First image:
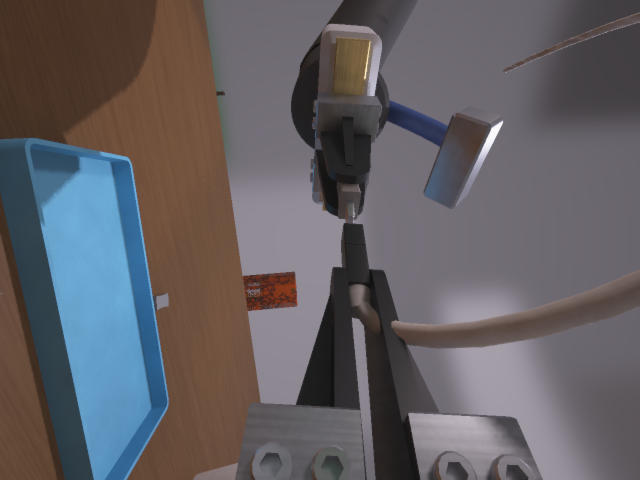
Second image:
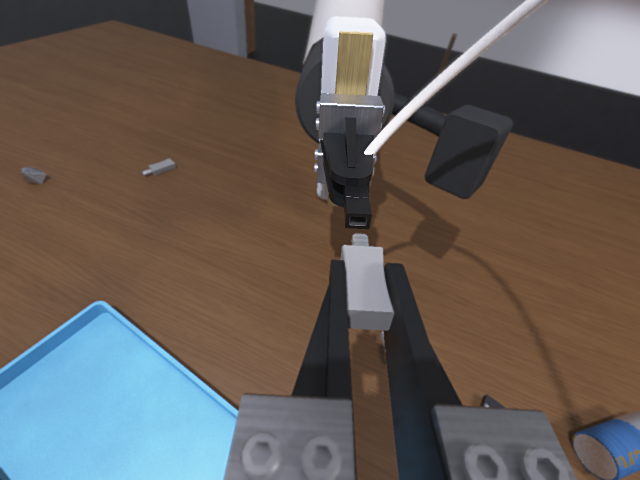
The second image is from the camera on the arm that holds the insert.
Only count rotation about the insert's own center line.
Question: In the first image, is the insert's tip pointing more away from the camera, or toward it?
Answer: toward
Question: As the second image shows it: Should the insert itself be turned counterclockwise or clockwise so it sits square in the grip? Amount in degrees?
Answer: 0°
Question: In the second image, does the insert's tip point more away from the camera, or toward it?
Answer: away
